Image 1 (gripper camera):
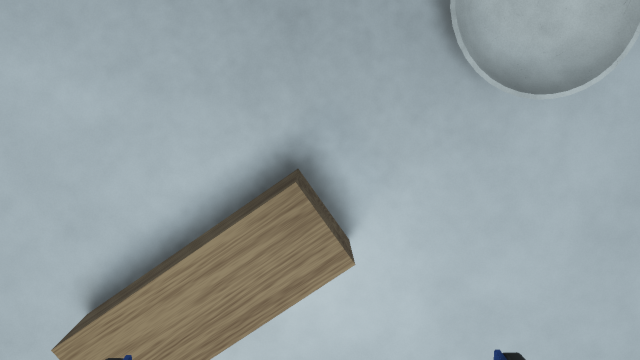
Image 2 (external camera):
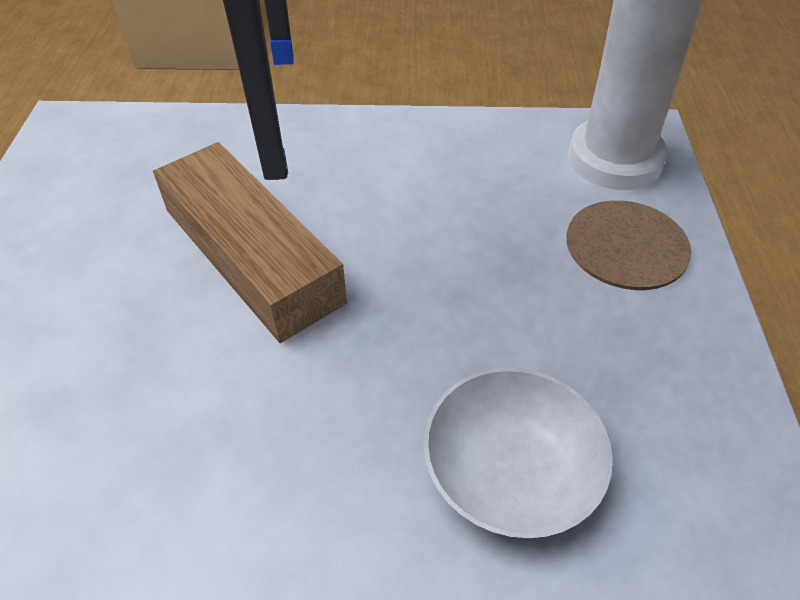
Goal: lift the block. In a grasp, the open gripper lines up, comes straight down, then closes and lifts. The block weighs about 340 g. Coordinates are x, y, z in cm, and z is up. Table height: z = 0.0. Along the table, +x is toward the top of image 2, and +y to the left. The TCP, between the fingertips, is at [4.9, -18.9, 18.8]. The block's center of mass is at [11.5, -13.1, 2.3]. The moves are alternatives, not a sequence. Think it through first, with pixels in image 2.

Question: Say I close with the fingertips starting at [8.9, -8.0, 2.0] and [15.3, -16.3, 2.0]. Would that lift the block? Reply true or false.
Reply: Open fingertips: [180, 260] and [291, 207]
Their height above the table: 2.0 cm
Way in: clear.
The fingers overlap it by 2.7 cm from their tips.
Width at the pads: 6.3 cm
Once gripped, the pads press on it head-on.
Weight: about 340 g
Center of mass: [246, 235], 1.0 cm horizontally from the middle of where it's gripped
The pads can hold that.
Answer: true

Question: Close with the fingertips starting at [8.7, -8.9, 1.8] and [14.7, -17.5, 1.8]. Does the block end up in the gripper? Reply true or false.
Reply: Open fingertips: [191, 264] and [304, 213]
Their height above the table: 1.8 cm
Way in: clear.
The fingers overlap it by 2.8 cm from their tips.
Width at the pads: 6.3 cm
Once gripped, the pads press on it head-on.
Weight: about 340 g
Center of mass: [246, 235], 0.1 cm horizontally from the middle of where it's gripped
The pads can hold that.
Answer: true

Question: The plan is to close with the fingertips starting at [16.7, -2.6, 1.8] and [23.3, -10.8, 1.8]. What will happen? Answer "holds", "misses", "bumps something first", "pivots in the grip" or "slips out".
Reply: Open fingertips: [138, 199] and [241, 151]
Their height above the table: 1.8 cm
Way in: clear.
Between the pads: nothing. They close 0.4 cm to the side of it.
Answer: misses

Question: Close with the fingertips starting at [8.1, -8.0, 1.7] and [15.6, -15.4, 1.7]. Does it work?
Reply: Open fingertips: [180, 271] and [281, 207]
Their height above the table: 1.7 cm
Way in: clear.
The fingers overlap it by 3.0 cm from their tips.
Width at the pads: 6.4 cm
Once gripped, the pads press on it about 5° from head-on.
Weight: about 340 g
Center of mass: [246, 235], 1.2 cm horizontally from the middle of where it's gripped
The pads can hold that.
Answer: Yes.

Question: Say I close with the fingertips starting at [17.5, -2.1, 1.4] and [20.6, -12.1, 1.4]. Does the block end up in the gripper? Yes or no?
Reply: Open fingertips: [136, 196] and [252, 173]
Their height above the table: 1.4 cm
Way in: clear.
The fingers overlap it by 3.3 cm from their tips.
They meet a corner or a slope.
That's too steep for friction to hold.
Answer: No
